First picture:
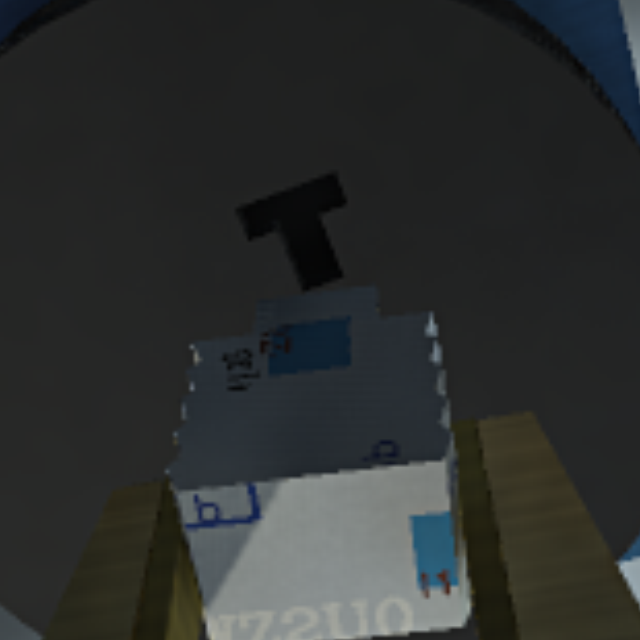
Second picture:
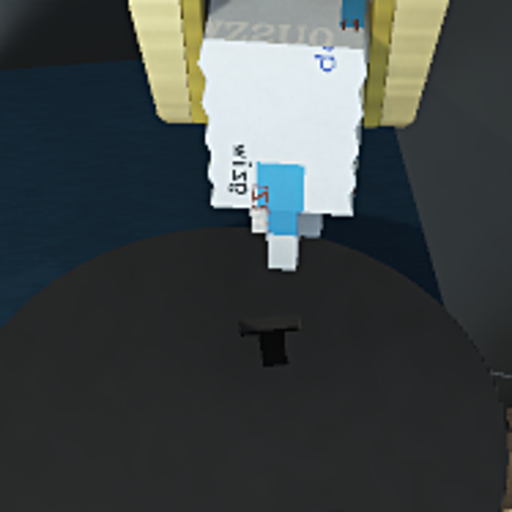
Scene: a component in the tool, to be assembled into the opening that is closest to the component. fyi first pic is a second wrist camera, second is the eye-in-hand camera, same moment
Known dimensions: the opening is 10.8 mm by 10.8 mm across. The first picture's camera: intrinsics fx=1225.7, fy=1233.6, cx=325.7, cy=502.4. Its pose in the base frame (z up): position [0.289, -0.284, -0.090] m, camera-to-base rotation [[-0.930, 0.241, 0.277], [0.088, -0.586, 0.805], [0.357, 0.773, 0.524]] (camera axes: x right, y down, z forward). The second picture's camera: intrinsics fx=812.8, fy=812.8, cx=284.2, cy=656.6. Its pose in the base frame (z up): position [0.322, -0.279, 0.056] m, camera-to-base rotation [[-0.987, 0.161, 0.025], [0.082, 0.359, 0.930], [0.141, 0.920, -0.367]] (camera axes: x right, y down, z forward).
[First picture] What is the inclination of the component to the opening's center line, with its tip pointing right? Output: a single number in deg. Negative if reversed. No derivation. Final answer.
0

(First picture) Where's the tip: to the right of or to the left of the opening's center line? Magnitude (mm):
Right, 2.1 mm

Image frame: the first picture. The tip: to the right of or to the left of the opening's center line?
Right

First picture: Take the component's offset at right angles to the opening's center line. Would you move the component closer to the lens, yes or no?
Yes

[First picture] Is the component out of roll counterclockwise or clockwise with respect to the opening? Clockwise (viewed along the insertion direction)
Clockwise

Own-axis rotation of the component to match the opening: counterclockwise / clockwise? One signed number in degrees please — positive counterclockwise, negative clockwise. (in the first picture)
13
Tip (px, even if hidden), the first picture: (325, 343)
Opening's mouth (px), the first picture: (304, 238)
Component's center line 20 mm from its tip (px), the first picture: (324, 466)
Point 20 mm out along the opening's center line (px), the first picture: (301, 326)
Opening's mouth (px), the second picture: (272, 341)
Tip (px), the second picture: (284, 244)
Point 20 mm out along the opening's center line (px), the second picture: (272, 243)
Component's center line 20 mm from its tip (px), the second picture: (286, 109)
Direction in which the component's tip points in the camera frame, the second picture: [-0.01, 0.37, 0.93]
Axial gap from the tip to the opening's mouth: 21.2 mm
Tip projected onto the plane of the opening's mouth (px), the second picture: (283, 348)
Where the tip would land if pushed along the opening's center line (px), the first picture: (325, 249)
